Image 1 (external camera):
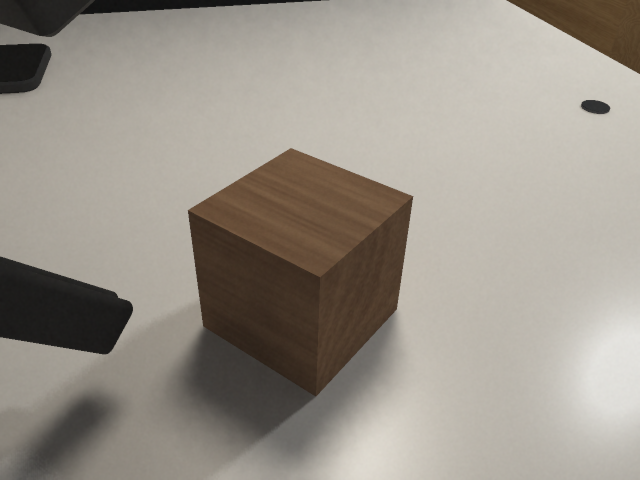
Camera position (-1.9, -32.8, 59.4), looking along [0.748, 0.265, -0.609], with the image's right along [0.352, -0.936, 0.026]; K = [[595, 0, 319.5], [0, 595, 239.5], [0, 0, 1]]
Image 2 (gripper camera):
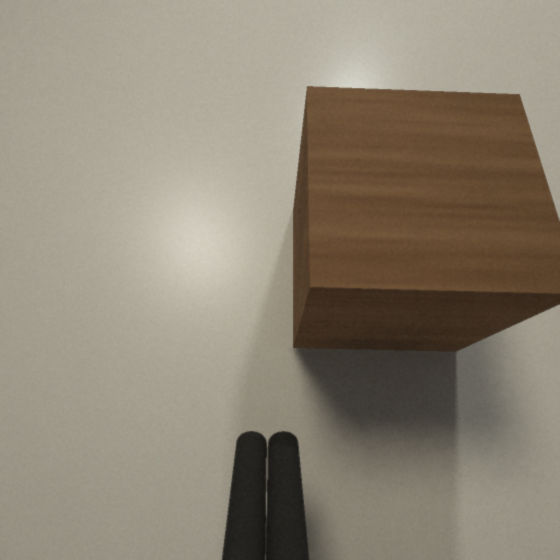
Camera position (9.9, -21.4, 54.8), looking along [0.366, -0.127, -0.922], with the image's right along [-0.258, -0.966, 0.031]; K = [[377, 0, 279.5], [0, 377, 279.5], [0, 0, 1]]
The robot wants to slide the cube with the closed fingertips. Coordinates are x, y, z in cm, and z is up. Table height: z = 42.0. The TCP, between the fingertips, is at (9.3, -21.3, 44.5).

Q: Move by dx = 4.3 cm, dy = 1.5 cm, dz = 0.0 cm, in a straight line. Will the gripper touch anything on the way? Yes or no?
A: No
